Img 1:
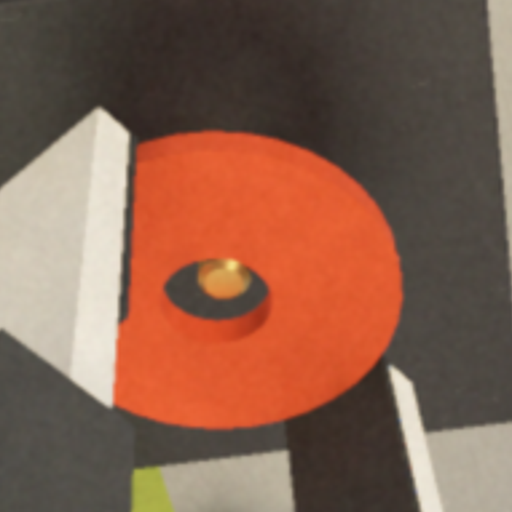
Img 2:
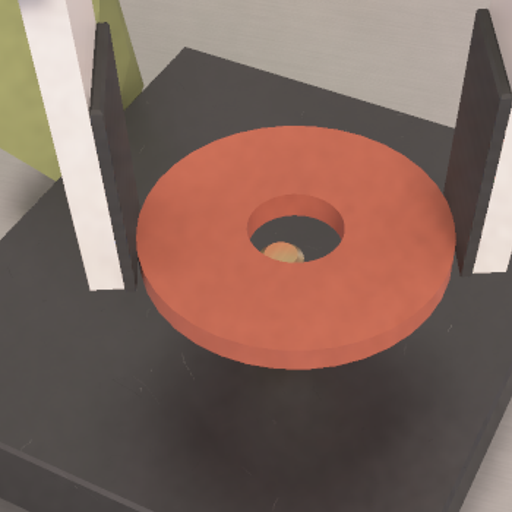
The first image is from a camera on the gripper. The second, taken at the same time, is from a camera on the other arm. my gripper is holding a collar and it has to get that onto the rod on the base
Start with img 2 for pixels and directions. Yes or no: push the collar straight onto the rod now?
Yes. It's lined up and straight, so guide it straight on.

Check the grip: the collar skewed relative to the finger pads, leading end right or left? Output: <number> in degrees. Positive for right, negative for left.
0.0

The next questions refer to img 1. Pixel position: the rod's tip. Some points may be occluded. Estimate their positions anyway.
x=223, y=283

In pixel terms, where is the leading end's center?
x=216, y=280

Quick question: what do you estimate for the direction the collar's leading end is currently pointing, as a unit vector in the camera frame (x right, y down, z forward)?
[0.03, -0.58, 0.81]

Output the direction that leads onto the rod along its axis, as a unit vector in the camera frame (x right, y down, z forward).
[0.03, -0.58, 0.81]

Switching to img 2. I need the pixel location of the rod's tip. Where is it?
x=281, y=254

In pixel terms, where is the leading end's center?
x=295, y=248

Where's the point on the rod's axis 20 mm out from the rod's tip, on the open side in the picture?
x=280, y=156

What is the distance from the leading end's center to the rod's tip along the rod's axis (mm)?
2 mm

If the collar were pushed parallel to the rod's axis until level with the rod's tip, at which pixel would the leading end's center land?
x=295, y=256

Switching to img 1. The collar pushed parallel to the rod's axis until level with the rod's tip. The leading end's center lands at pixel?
x=216, y=271
